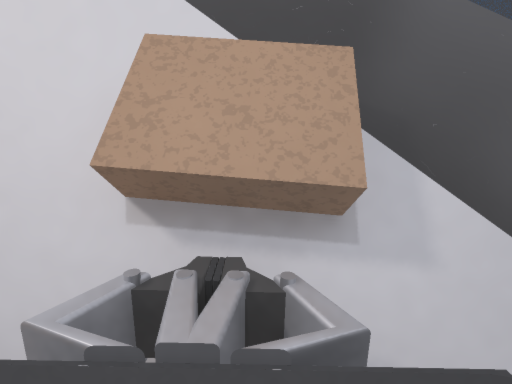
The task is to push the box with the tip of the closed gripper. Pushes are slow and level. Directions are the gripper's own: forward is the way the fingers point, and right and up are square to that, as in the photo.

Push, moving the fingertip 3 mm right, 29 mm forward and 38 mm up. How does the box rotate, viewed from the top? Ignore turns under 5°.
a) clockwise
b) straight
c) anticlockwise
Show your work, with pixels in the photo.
The push goes from (219, 284) to (234, 170).
In the photo, it goes mostly up.
The center of mass is at (239, 121). Projected to the push's height, it's at (240, 127).
The push's line passes through the center of mass.
Pushing up, through the center of mass, slides it with almost no turn.
Answer: b
